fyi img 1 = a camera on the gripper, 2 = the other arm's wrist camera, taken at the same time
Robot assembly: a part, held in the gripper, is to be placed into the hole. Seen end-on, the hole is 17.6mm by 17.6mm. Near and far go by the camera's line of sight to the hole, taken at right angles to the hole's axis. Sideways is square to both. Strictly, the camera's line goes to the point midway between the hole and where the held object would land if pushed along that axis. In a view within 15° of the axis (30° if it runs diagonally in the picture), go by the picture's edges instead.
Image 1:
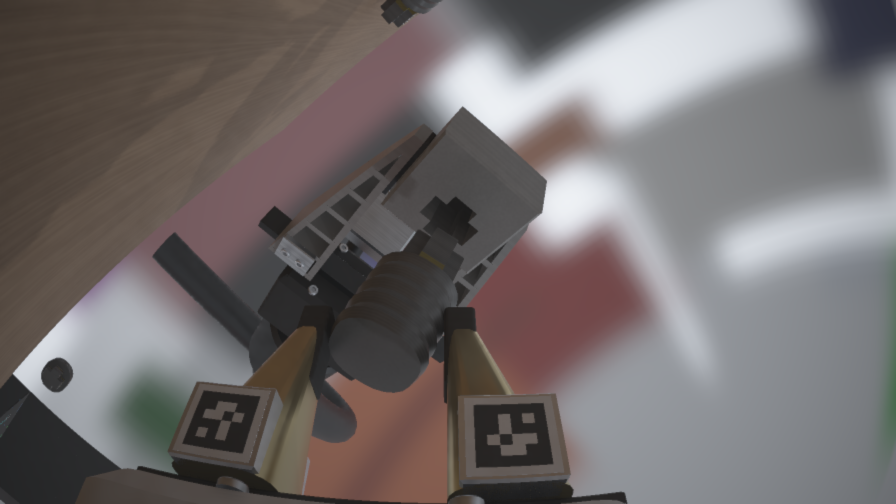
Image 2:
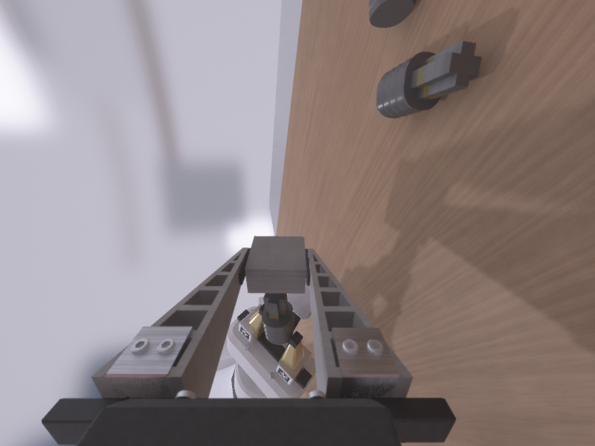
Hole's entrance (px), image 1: (449, 221)
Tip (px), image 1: (436, 250)
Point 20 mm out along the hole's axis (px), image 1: (431, 259)
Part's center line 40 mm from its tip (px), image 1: (381, 343)
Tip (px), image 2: (274, 294)
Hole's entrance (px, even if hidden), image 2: (276, 280)
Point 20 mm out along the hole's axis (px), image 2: (276, 299)
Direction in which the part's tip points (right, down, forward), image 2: [-0.04, -0.85, -0.52]
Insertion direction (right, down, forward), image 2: [0.03, -0.85, -0.52]
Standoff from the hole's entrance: 12.4 mm
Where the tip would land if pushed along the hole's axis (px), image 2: (274, 282)
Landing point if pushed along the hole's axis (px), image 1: (447, 228)

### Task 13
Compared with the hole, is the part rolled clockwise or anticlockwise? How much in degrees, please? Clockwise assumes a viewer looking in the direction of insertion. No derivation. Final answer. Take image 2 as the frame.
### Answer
Anticlockwise, 11 degrees

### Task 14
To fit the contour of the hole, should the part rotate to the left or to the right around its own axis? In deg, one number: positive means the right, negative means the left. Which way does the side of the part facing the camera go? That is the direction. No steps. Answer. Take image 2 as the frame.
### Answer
11

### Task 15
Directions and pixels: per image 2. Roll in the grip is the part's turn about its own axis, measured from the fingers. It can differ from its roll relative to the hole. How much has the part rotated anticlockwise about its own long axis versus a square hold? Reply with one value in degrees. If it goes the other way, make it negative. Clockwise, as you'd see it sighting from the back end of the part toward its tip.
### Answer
-28

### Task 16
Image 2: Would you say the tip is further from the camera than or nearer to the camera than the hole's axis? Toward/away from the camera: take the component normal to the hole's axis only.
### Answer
Nearer

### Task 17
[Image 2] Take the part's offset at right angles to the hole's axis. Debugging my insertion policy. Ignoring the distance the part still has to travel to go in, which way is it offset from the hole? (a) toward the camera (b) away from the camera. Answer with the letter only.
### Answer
a

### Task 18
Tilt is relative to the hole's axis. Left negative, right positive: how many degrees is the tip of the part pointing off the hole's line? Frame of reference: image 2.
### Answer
-4°

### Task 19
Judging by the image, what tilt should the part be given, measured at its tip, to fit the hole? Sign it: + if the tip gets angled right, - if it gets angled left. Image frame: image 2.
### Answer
4°

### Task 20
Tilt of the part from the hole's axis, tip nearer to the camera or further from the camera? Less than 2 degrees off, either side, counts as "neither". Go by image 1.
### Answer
neither
